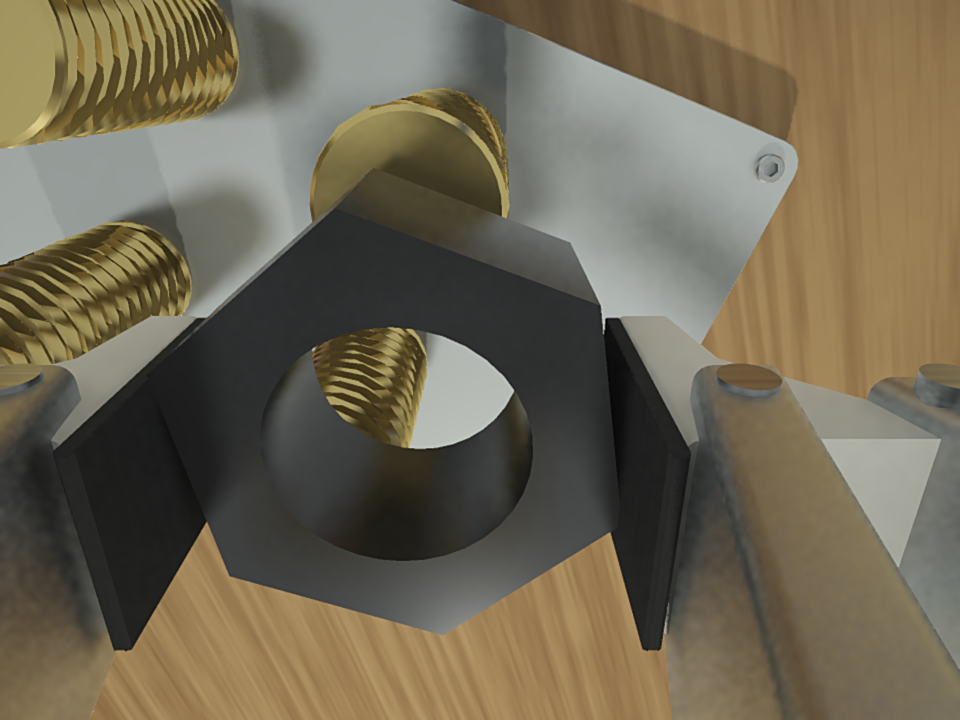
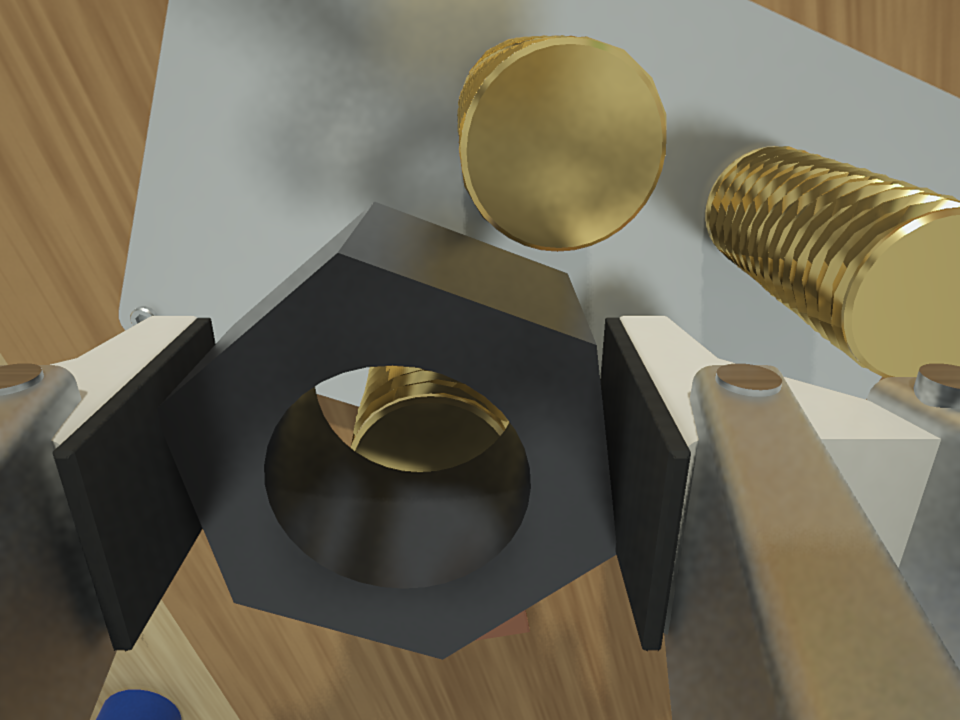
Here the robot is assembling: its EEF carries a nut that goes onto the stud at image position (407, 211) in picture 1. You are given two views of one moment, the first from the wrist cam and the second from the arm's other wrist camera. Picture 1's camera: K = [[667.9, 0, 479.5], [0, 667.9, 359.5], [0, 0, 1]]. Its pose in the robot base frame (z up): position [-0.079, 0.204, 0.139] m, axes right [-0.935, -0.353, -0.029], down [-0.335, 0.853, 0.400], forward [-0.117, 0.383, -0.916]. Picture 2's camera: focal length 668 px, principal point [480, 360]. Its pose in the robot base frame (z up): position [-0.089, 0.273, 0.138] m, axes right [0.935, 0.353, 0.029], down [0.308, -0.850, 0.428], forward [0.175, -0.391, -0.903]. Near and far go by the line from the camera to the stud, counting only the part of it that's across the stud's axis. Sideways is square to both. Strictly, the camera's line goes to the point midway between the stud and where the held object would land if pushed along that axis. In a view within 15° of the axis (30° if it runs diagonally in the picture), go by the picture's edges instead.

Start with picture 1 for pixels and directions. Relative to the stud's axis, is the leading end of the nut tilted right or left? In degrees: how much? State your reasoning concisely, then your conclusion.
Leading end at [416, 359]
20 mm back along its center line: [397, 451]
If it were straight, that would be at [391, 448]
The difference has a component of 7.2 px right
At about 11.13 px/mm, that's 7.2 / 11.13 = 0.6 mm
Its tail end leans asin(0.6 / 20) = 2° that way, so its leading end points left
Answer: left, 2°
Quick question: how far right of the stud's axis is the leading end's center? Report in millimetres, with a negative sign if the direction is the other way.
7.4
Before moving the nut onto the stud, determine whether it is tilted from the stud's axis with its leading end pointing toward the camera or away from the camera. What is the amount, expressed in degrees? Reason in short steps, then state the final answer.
Leading end at [416, 359]
20 mm back along its center line: [397, 451]
If it were straight, that would be at [391, 448]
The difference has a component of 0.6 px away from the camera
At about 9.57 px/mm, that's 0.6 / 9.57 = 0.1 mm
Its tail end leans asin(0.1 / 20) = 0° that way
Answer: 0°
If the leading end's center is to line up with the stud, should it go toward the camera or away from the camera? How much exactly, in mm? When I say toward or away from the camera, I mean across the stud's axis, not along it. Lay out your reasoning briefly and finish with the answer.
Picture 1: leading end at [416, 359], stud at [407, 211]
Picture 2: leading end at [417, 386], stud at [431, 472]
Let g be the gap along the axis, d the offset away from picture 1's camera, and s the offset to the right in picture 1
s ≈ 7.4 mm
In picture 1 it looks 13.6 mm out along the axis: 0.23 g + 0.95 d - 0.2 s = 13.6
In picture 2 it looks -10.0 mm out along the axis: 0.57 g - 0.78 d - 0.26 s = -10.0
Solving: g = 5.7 mm, d = 14.5 mm
Answer: toward, 14.5 mm
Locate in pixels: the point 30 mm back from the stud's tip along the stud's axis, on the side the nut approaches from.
[356, 290]
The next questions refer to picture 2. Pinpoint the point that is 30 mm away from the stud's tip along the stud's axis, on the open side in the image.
[420, 651]
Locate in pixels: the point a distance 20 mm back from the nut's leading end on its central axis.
[398, 483]
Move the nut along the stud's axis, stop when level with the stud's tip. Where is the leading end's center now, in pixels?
[419, 365]
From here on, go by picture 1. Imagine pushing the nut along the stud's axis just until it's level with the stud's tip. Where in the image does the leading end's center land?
[421, 341]
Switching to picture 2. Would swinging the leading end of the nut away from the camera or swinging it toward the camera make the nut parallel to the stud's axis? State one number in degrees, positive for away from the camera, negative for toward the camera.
-1
